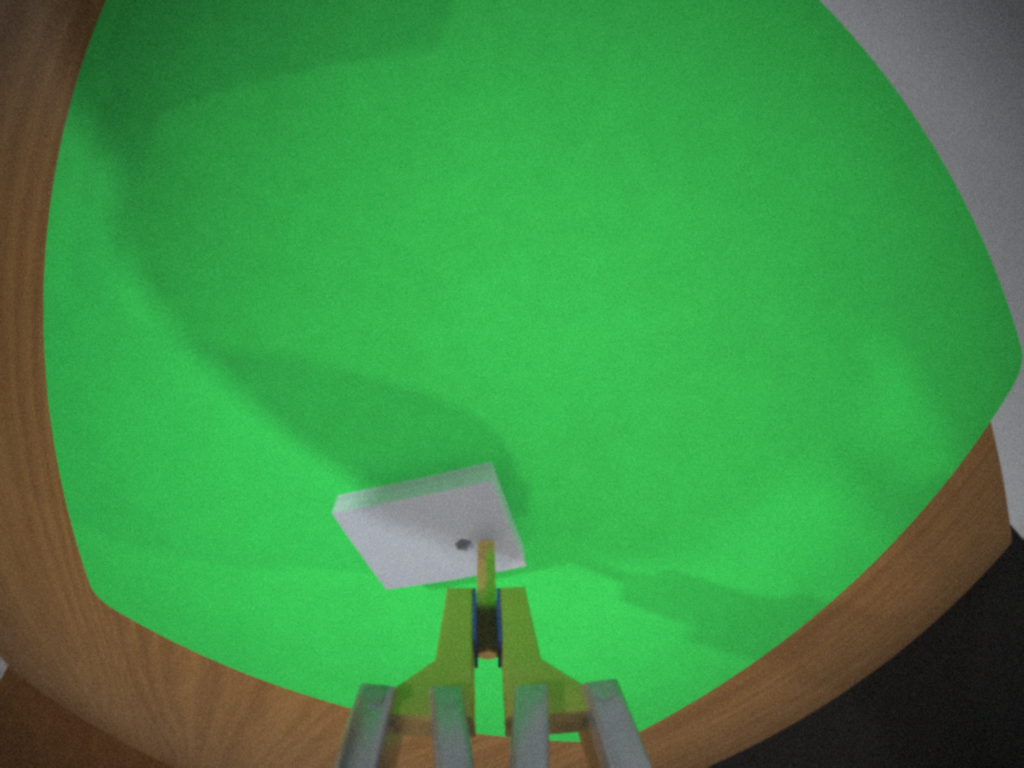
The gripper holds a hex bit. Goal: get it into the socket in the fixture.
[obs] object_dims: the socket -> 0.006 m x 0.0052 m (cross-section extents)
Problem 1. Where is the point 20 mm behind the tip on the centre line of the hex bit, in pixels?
[486, 601]

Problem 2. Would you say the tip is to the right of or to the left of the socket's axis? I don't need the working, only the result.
Right

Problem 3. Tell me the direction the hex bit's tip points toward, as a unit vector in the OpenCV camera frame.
[-0.05, -0.50, 0.87]

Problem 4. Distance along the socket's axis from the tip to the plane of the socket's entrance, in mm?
1.7 mm

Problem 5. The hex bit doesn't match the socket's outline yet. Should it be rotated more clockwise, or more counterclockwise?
It should be rotated more counterclockwise.

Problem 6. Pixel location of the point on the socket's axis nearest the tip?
[464, 549]

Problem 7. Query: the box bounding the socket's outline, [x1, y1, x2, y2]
[454, 539, 473, 551]

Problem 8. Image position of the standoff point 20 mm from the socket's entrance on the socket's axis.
[463, 599]

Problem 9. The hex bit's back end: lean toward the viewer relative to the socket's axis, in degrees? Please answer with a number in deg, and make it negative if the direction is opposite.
-1.1

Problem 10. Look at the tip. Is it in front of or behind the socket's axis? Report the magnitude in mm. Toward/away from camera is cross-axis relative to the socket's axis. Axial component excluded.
2.4 mm in front

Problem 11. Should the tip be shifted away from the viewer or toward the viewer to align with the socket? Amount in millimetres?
2.4 mm away

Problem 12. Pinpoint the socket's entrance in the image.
[464, 545]

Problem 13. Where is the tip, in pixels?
[485, 544]

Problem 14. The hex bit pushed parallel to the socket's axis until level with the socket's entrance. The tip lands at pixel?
[485, 540]

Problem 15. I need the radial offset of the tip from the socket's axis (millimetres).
6.8
